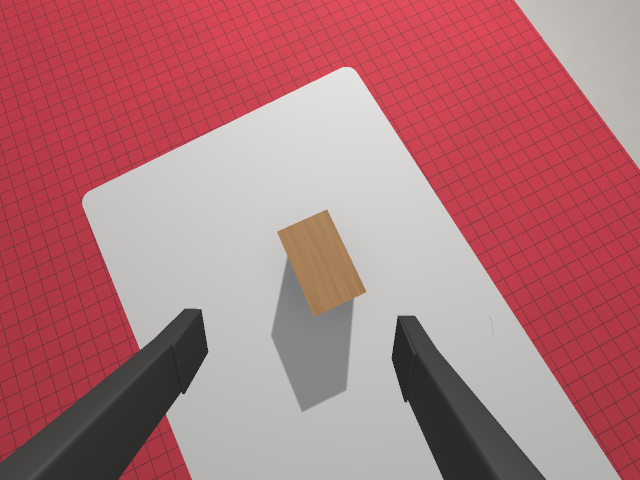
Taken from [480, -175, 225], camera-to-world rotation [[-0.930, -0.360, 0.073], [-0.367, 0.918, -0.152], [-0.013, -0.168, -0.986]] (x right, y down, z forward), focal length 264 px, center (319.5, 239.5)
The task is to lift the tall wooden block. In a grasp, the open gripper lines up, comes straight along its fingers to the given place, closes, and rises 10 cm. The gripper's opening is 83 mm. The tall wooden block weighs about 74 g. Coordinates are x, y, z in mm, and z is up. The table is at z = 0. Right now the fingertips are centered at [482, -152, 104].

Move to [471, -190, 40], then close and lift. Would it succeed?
Yes

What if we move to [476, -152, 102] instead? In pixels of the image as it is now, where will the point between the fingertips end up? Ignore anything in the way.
[311, 338]

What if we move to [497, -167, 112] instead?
[279, 287]

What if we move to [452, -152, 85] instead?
[356, 350]

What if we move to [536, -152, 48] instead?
[232, 287]

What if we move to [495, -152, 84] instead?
[279, 317]

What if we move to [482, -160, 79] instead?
[309, 309]

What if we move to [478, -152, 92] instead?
[309, 332]

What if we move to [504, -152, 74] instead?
[266, 308]
